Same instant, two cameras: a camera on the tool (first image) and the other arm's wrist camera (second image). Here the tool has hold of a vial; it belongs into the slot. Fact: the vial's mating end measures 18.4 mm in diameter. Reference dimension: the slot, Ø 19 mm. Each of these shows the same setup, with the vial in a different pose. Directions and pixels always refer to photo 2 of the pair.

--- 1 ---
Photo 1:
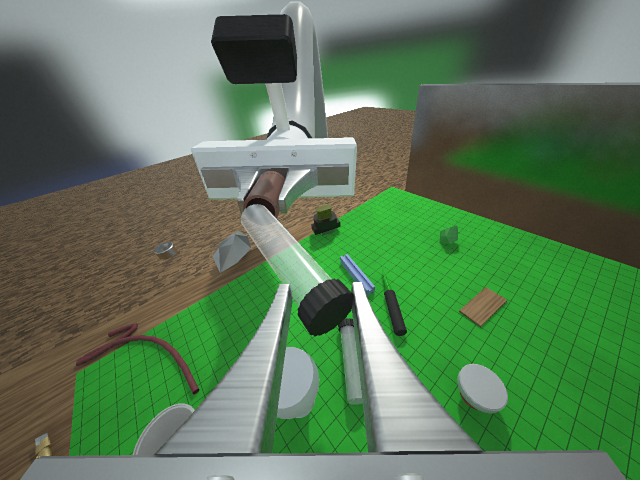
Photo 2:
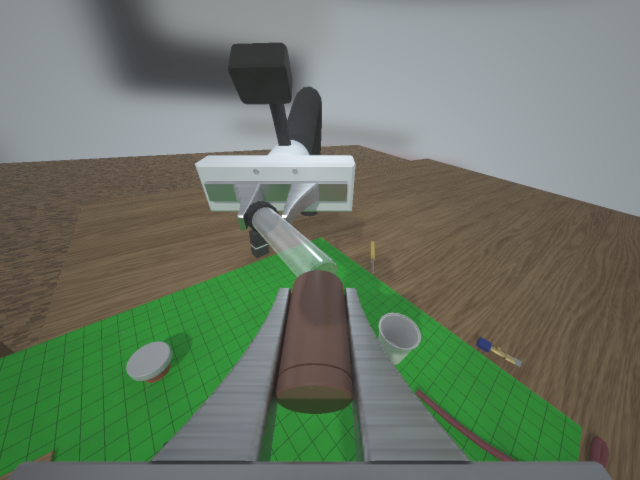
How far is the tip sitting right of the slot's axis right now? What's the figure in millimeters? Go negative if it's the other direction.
2.2
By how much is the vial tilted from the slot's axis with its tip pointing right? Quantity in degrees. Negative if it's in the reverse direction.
34
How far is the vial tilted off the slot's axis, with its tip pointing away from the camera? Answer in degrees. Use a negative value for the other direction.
-5
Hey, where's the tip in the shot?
(323, 277)
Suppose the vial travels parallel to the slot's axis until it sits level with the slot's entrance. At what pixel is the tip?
(323, 288)
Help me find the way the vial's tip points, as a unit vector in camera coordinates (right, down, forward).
[0.57, 0.43, -0.70]

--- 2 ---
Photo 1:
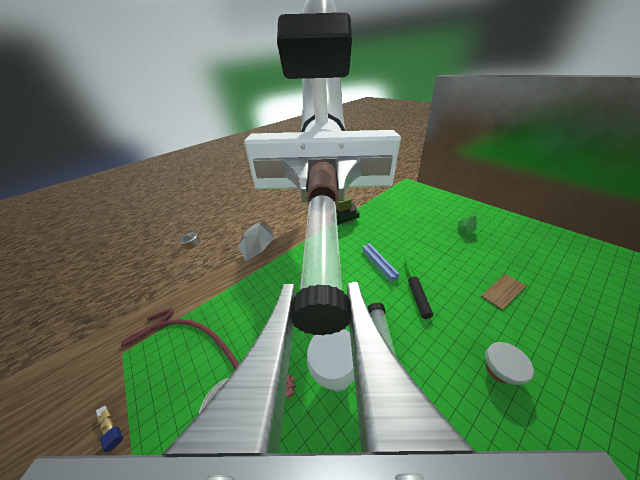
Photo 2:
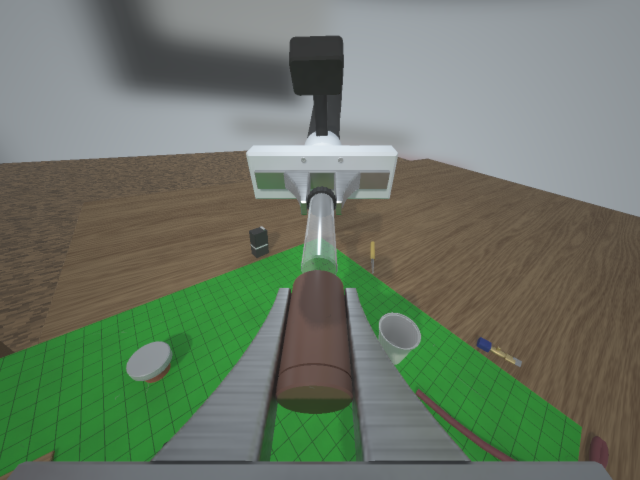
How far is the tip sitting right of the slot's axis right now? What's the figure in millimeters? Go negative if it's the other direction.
0.2
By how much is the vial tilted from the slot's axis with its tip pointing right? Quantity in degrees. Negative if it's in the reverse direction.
0
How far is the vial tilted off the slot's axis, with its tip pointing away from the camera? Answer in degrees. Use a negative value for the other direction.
-1
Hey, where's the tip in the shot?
(319, 270)
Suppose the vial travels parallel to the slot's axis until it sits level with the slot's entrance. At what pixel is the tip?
(318, 287)
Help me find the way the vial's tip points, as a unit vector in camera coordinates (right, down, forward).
[0.00, 0.57, -0.82]

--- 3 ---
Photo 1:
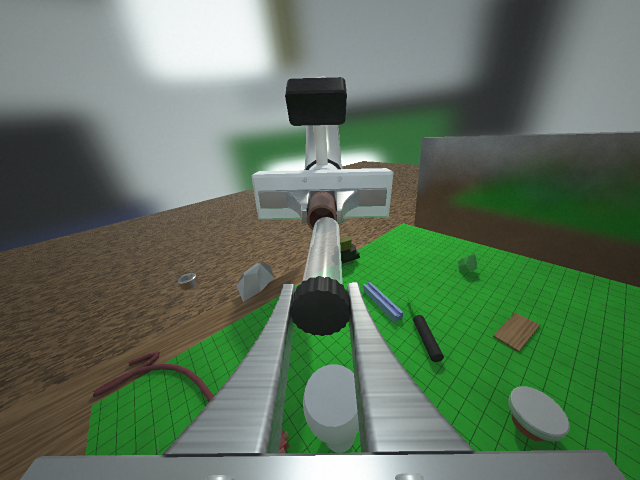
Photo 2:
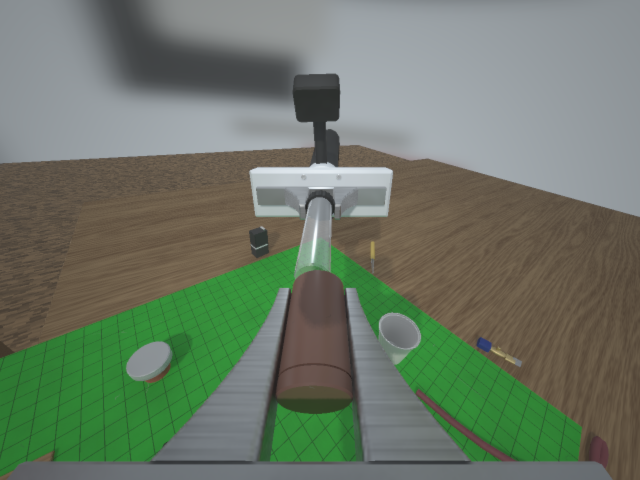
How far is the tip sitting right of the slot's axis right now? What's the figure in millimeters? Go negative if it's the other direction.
-3.2
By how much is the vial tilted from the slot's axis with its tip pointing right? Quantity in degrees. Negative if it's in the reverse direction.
-2
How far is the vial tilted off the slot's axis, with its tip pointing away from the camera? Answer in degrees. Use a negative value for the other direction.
0
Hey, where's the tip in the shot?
(312, 277)
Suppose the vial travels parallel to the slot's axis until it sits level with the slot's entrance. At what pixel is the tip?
(311, 292)
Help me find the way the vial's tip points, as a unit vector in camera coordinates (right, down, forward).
[-0.03, 0.58, -0.81]

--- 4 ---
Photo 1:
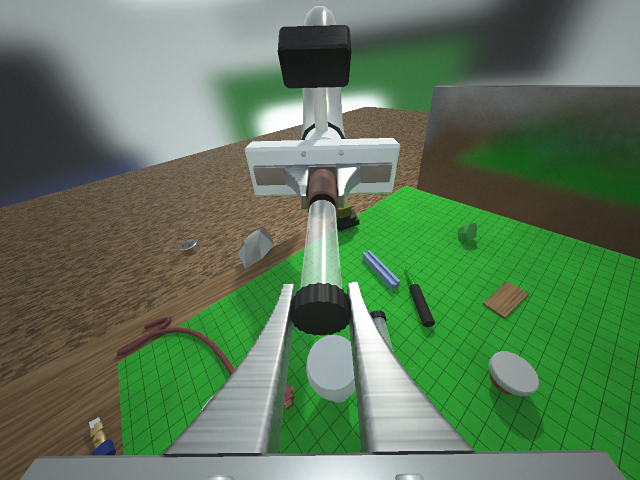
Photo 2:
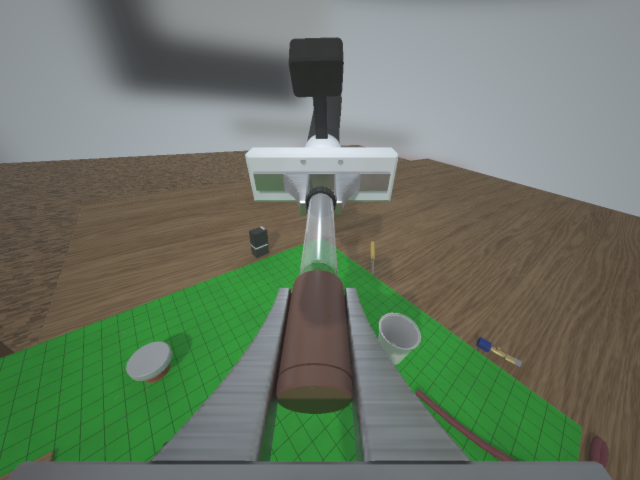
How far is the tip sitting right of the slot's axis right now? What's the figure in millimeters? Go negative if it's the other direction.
0.0
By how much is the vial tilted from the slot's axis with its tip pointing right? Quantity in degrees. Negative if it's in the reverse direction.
0
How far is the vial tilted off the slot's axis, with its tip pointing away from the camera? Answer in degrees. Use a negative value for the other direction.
0
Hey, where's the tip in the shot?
(318, 275)
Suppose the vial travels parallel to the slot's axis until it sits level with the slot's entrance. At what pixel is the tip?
(318, 287)
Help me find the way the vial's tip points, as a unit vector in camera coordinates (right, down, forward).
[0.00, 0.59, -0.81]

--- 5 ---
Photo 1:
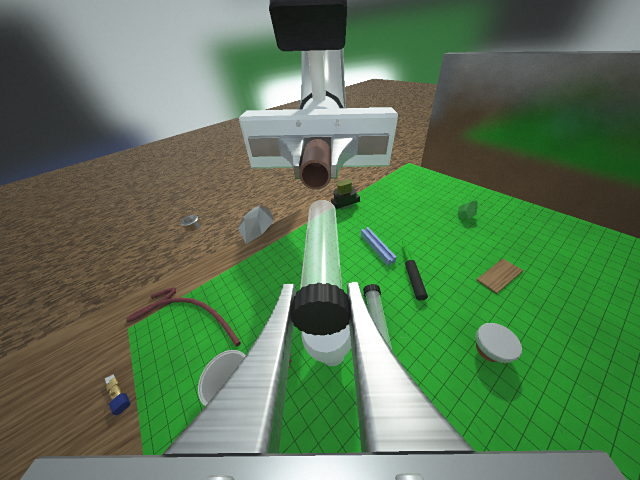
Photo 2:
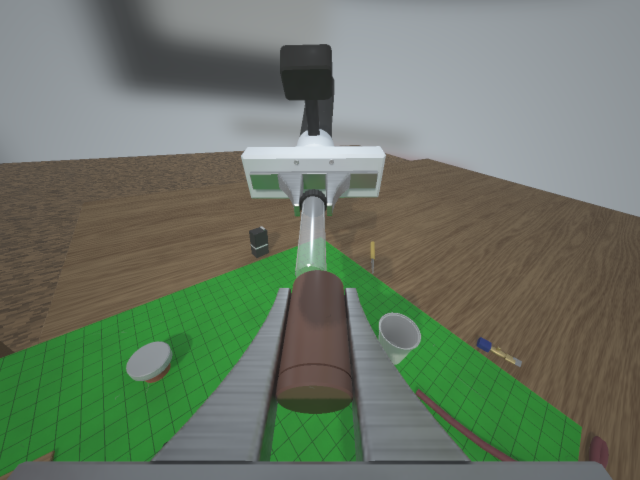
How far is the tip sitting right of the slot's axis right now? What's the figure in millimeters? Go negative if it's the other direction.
-4.1
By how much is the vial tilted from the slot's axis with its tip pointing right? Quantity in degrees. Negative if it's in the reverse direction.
2
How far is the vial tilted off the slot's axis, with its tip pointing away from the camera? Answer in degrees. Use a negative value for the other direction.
5
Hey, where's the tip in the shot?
(310, 275)
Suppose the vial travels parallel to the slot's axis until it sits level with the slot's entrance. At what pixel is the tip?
(308, 308)
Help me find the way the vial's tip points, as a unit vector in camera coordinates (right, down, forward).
[0.02, 0.65, -0.76]

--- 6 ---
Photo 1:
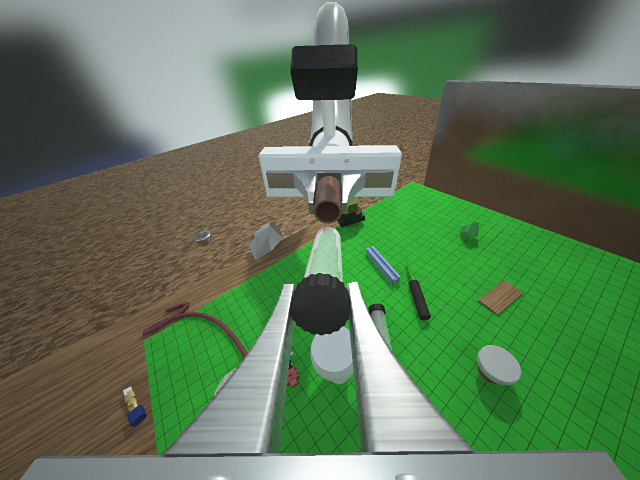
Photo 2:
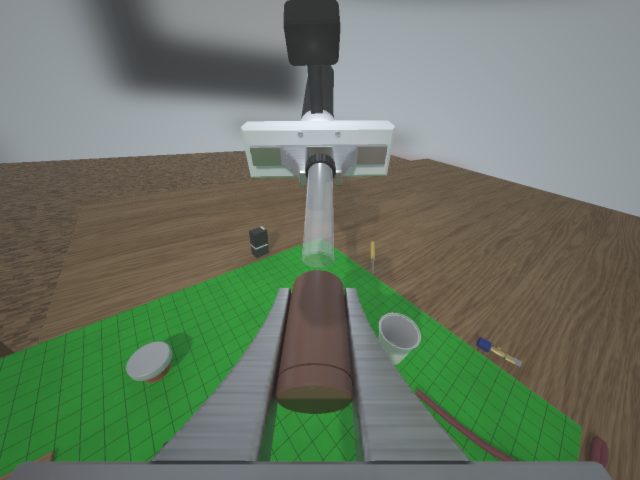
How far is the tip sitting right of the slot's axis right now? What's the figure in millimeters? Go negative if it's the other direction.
-0.6
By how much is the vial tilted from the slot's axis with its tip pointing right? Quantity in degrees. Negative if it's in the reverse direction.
1
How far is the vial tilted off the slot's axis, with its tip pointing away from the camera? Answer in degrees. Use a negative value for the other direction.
20
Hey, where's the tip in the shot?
(318, 261)
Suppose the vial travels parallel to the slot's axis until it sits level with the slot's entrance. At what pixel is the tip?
(316, 297)
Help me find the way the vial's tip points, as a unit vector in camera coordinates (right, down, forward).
[0.00, 0.83, -0.55]
